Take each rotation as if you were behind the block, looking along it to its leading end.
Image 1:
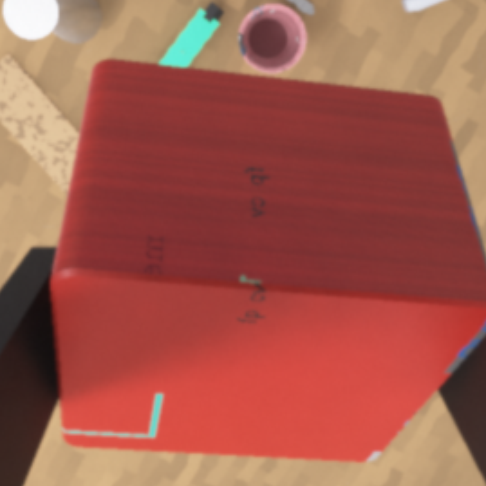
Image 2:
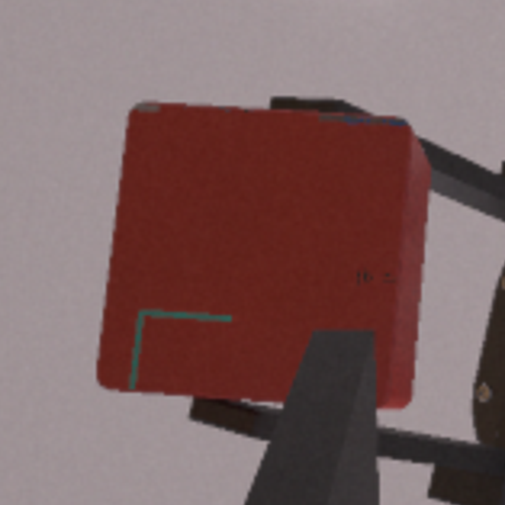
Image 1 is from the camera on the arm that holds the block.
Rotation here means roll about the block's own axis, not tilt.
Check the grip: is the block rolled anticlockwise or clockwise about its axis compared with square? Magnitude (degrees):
clockwise, 8 degrees
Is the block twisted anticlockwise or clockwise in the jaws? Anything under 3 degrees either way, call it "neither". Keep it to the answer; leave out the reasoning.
clockwise
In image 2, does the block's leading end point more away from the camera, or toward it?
toward
